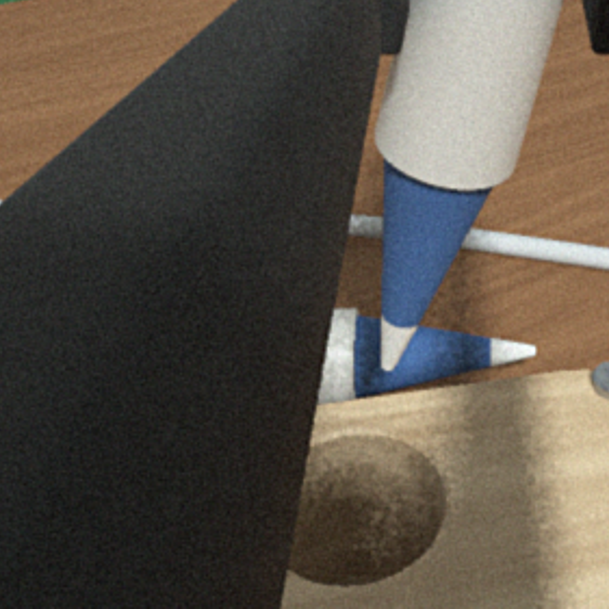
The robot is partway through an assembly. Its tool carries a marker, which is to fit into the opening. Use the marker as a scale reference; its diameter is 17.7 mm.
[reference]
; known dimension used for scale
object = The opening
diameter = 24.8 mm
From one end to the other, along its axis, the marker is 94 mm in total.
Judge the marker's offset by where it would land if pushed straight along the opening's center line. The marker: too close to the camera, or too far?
Too far
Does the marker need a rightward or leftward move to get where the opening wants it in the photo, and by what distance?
Leftward, 5.0 mm
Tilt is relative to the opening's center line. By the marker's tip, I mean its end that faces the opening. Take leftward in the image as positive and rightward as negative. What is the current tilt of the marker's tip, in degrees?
13°
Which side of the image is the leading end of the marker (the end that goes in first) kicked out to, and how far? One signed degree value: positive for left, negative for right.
13°
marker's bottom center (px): (387, 365)
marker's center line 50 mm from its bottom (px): (474, 36)
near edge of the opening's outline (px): (356, 582)
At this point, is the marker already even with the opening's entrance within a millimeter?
no
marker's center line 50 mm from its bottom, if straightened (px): (378, 25)
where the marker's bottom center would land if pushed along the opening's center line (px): (390, 472)
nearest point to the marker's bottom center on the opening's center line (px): (350, 392)
